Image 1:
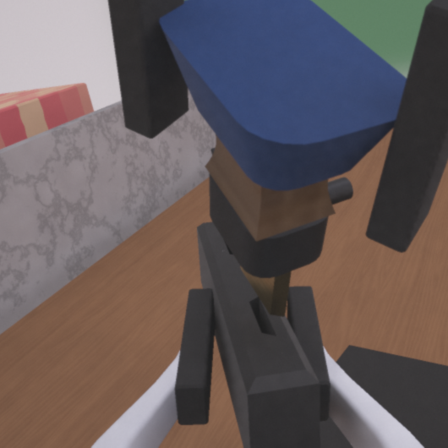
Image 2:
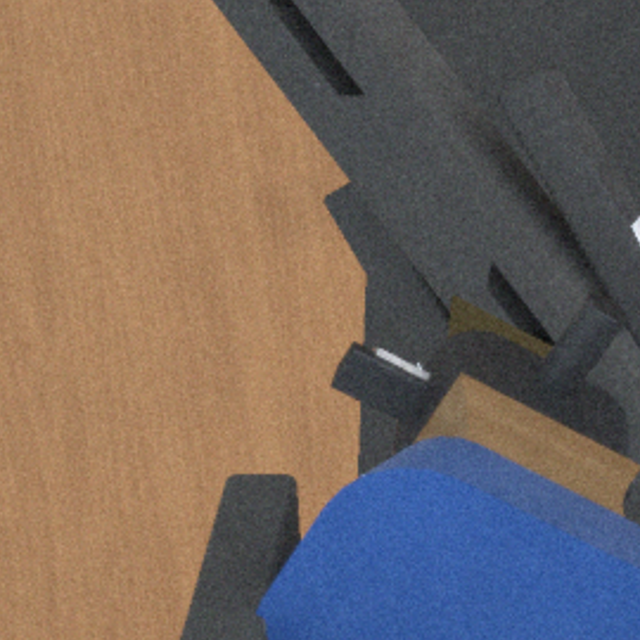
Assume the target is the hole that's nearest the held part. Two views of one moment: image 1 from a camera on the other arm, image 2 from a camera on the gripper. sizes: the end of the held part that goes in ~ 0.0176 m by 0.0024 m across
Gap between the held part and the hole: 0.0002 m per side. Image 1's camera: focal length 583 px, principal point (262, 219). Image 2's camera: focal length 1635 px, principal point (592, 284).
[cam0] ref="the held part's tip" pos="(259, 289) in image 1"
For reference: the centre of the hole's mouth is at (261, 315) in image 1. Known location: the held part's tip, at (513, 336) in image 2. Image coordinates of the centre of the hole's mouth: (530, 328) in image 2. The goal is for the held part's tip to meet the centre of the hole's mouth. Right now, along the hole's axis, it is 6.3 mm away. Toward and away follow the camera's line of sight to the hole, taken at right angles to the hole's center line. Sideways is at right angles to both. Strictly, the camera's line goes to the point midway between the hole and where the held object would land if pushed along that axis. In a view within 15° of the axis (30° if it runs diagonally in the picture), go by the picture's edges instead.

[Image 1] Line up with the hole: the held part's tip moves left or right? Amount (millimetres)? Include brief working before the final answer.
Tip at (259, 289), hole at (261, 315)
Gap along the axis ≈ 6.3 mm
Pushed straight in, it lands at (260, 315)
Its miss has a component of 0.4 px left
Scale that way ≈ 4.63 px/mm
Offset = 0.4 / 4.63 = 0.1 mm
Final answer: Right, 0.1 mm
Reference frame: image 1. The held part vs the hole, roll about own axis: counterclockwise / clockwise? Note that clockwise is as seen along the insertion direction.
Counterclockwise
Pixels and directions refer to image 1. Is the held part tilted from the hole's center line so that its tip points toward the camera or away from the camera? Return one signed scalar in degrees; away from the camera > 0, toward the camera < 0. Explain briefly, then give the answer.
If it were straight, the held part would be seen about 64° from end-on
It's seen about 38° from end-on
Its back end leans 64 - 38 = 26° toward the camera, so its tip points away from the camera
Final answer: 26
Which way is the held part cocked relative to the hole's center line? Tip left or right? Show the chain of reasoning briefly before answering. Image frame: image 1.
Tip at (259, 289)
50 mm back along its center line: (276, 86)
If it were straight, that would be at (249, 44)
The difference has a component of 23.2 px right
At about 5.96 px/mm, that's 23.2 / 5.96 = 3.9 mm
Its back end leans asin(3.9 / 50) = 4° that way, so its tip points left
Final answer: Left
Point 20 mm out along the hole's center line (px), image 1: (257, 229)
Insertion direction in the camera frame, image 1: [0.04, 0.94, 0.33]
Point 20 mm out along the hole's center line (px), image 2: (475, 354)
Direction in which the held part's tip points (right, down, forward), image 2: [-0.04, -0.45, 0.89]
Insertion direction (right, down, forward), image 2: [0.26, -0.11, 0.96]
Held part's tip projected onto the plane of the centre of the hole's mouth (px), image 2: (530, 328)
